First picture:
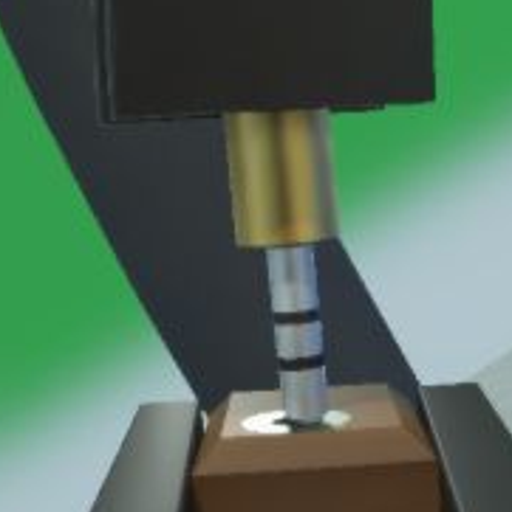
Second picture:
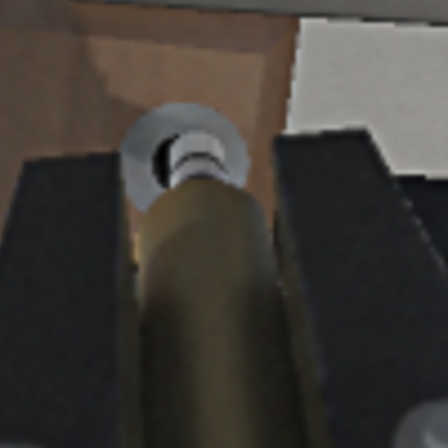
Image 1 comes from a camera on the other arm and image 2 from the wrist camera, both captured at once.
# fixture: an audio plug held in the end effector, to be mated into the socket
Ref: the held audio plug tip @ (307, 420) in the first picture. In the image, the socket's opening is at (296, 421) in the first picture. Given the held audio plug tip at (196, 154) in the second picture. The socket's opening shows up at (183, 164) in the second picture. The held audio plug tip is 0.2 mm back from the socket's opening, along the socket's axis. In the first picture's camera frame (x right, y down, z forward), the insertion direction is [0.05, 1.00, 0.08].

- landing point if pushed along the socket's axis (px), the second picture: (195, 153)
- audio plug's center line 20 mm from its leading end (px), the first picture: (280, 160)
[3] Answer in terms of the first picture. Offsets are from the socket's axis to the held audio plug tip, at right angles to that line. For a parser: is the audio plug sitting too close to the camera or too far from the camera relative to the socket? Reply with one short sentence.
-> It is too close to the camera.
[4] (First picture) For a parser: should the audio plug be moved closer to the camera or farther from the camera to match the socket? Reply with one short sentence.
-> It should be moved farther from the camera.
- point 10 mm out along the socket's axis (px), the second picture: (187, 218)
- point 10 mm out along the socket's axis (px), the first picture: (288, 293)
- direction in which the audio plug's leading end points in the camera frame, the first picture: [0.09, 0.99, 0.09]
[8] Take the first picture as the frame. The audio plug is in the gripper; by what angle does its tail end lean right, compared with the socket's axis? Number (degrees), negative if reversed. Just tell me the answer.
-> -2
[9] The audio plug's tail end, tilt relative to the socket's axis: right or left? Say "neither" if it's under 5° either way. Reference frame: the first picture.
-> neither
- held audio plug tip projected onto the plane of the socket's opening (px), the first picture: (307, 422)
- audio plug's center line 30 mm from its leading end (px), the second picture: (217, 364)
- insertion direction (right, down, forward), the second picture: [-0.09, -0.19, 0.98]
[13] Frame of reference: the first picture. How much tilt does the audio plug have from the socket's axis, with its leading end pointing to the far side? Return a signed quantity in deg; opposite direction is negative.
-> 0
